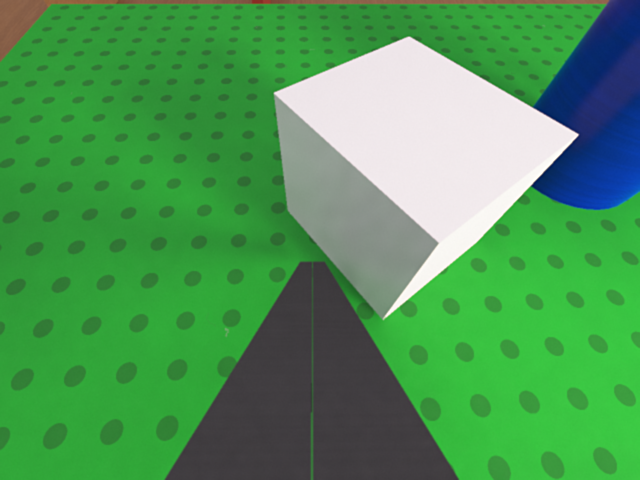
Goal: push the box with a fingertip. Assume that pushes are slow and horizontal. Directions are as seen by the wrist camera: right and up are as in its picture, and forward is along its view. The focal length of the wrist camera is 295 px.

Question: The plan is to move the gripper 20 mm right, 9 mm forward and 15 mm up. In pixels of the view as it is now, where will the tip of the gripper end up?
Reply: (349, 237)

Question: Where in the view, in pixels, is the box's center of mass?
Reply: (395, 182)

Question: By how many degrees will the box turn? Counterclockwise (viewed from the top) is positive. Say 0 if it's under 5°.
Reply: 0
